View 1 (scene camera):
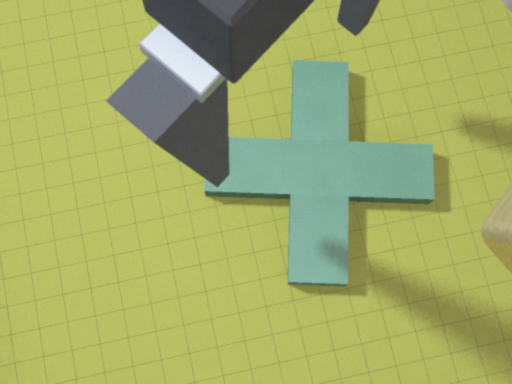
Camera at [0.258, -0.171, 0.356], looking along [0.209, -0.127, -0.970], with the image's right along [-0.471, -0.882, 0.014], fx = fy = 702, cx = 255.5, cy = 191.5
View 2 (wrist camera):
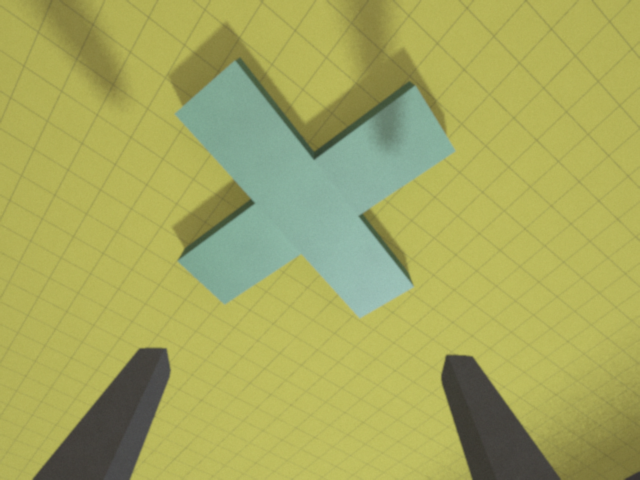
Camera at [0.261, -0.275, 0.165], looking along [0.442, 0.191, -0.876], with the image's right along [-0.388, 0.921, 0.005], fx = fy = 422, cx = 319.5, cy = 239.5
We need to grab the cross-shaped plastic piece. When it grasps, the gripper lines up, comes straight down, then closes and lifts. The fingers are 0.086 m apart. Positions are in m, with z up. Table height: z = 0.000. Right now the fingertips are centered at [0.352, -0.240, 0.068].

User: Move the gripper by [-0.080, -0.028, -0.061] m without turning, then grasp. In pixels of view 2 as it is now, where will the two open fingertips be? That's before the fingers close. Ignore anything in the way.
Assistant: [196, 45] and [446, 55]

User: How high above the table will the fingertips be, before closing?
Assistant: 0.007 m

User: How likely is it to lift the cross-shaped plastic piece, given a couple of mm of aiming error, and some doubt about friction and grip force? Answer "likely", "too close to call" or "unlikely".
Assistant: unlikely

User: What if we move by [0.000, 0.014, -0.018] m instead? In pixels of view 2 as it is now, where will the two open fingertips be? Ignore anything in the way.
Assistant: [222, 333] and [463, 339]

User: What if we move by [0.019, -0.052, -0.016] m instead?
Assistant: [19, 320] and [272, 326]
